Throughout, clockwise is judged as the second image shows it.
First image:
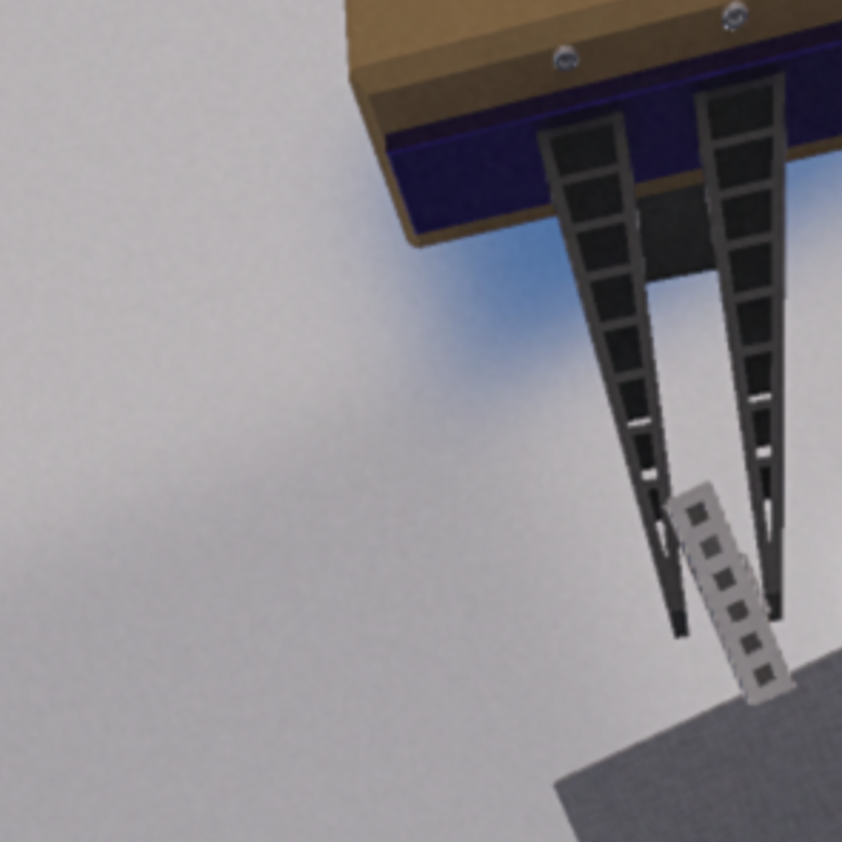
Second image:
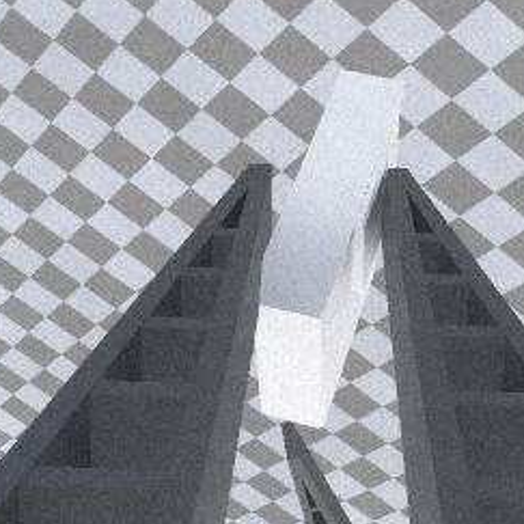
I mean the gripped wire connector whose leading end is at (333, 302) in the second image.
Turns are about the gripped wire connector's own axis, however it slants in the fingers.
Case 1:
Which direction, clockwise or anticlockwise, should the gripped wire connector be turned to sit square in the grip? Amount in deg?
anticlockwise, 15°
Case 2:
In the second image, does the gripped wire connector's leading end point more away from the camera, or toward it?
away
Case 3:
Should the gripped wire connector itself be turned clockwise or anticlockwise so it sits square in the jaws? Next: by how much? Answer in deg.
anticlockwise, 15°
